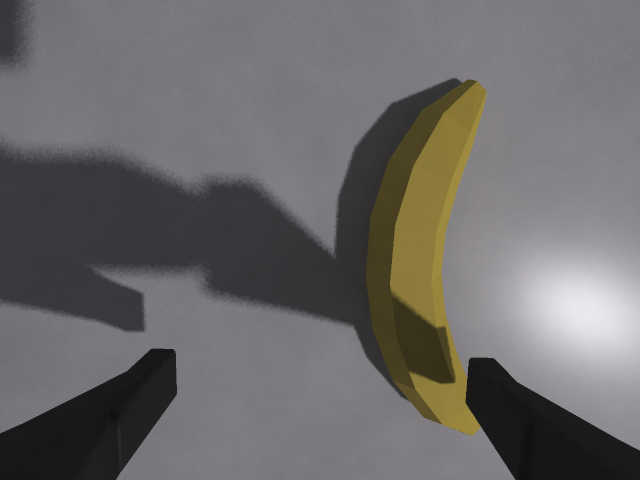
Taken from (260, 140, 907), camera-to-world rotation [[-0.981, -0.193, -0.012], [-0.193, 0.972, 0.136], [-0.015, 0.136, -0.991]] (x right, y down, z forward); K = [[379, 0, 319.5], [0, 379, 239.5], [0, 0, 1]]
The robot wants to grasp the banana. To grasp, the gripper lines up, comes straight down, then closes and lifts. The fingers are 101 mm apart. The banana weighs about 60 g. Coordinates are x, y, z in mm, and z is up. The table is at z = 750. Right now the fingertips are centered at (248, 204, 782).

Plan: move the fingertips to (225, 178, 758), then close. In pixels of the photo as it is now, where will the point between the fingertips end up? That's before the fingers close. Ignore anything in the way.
(391, 299)

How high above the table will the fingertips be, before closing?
8 mm

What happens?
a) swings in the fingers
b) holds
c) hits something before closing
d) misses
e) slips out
b

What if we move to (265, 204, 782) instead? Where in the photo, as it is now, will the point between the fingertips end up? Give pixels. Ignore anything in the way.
(273, 367)
